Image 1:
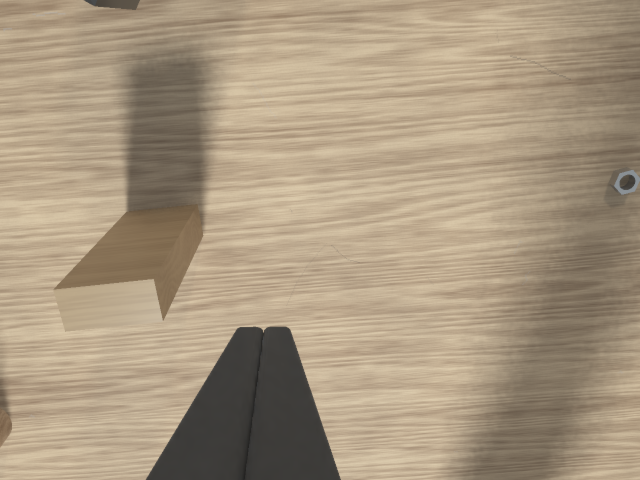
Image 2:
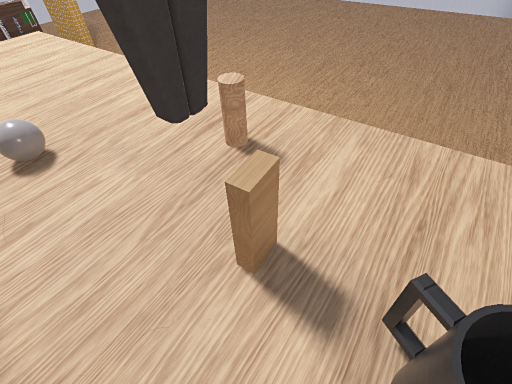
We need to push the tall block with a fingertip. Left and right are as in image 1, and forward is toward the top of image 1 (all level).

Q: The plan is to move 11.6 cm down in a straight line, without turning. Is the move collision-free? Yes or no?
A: Yes
